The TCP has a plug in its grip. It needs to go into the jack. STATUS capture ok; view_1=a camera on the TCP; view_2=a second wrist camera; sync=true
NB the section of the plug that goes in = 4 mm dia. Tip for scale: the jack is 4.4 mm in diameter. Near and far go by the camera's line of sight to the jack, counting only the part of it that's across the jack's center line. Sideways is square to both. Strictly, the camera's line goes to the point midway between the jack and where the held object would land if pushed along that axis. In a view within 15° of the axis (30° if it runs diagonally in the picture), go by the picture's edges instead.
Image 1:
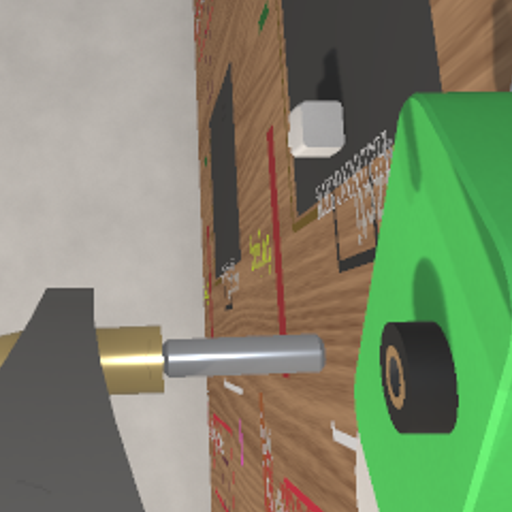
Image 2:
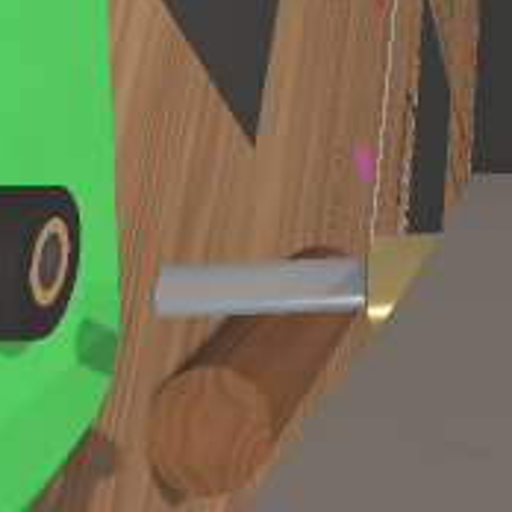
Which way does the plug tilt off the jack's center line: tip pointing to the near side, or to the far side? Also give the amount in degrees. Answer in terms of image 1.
Near side, 2 degrees
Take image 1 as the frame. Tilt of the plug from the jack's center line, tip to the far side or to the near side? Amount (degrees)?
Near side, 2 degrees
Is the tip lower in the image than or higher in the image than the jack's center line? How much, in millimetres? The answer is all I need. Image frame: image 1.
Higher, 2.6 mm
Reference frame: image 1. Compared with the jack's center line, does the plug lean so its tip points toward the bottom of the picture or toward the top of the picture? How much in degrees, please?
Up, 2 degrees
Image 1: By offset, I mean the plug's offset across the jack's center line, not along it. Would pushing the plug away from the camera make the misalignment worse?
No
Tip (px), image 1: (323, 352)
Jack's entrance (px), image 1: (394, 376)
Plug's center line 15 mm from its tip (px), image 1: (189, 357)
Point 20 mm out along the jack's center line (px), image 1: (217, 378)
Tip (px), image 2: (156, 292)
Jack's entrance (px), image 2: (50, 261)
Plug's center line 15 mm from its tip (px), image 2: (339, 283)
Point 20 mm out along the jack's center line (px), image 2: (296, 259)
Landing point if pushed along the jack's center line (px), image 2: (56, 293)
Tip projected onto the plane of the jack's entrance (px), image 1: (396, 351)
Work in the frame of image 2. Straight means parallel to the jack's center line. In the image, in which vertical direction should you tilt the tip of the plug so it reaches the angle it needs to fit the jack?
Up
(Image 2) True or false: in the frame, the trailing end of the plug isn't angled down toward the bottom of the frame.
True
